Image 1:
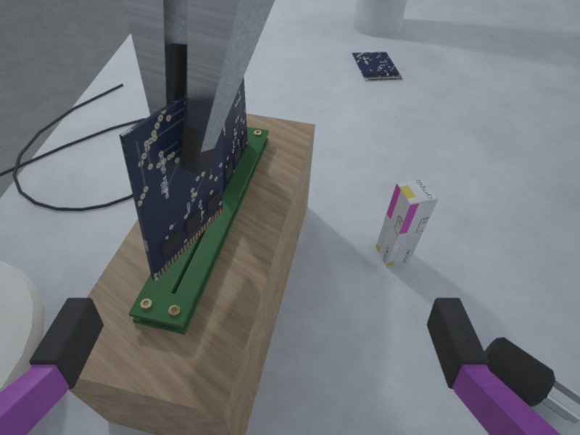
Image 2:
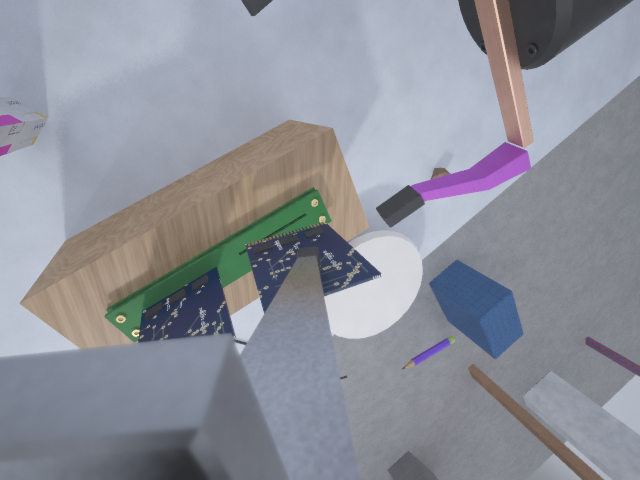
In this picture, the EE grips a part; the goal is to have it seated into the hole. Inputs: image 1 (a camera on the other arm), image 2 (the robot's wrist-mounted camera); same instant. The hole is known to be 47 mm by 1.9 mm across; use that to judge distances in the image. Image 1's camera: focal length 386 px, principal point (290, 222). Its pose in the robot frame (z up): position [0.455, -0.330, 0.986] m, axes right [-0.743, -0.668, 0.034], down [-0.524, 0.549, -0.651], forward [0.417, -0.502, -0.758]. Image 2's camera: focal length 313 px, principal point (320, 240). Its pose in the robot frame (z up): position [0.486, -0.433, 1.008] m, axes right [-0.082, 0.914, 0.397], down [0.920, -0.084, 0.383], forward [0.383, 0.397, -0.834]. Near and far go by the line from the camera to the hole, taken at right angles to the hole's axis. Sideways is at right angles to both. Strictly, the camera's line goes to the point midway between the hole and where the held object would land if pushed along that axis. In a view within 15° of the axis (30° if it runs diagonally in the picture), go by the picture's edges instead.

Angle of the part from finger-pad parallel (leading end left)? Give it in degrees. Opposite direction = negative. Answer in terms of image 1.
+6
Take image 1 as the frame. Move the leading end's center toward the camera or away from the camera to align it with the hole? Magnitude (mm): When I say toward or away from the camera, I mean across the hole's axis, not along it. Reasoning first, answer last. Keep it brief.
Image 1: leading end at (190, 243), hole at (193, 251)
Image 2: leading end at (286, 233), hole at (273, 233)
Let g be the gap along the axis, d the offset away from image 1's camera, and s the offset to the right in image 1
s ≈ -0.4 mm
In image 1 it looks 3.6 mm out along the axis: 0.61 g + 0.79 d = 3.6
In image 2 it looks 5.8 mm across the axis (right is positive): -0.88 d - 0.47 s = 5.8
Solving: g = 14.2 mm, d = -6.4 mm
Answer: Away, 6.4 mm
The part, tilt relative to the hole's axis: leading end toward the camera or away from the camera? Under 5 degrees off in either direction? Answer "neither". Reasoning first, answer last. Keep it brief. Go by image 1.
If it were straight, the part would be seen about 39° from end-on
It's seen about 40° from end-on
Its back end leans 40 - 39 = 1° away from the camera, so its leading end points toward the camera
Answer: neither
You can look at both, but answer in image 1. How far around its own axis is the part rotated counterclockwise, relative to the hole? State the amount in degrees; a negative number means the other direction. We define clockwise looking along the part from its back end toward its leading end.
-15
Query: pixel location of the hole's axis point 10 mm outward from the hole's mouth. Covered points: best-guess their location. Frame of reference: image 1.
(190, 237)
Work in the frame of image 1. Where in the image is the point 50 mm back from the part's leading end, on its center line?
(182, 149)
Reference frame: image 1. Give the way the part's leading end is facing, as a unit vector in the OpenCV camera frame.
[-0.13, 0.68, 0.72]
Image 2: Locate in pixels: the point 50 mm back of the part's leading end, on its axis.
(311, 272)
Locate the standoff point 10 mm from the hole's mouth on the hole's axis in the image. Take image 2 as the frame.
(278, 240)
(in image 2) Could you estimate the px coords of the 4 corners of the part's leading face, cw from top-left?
(245, 243), (323, 221), (324, 223), (246, 246)
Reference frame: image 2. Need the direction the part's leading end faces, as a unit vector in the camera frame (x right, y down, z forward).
[-0.31, -0.35, 0.88]
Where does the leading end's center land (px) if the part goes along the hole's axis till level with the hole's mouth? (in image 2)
(278, 225)
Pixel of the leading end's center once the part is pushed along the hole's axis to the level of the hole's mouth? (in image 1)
(195, 261)
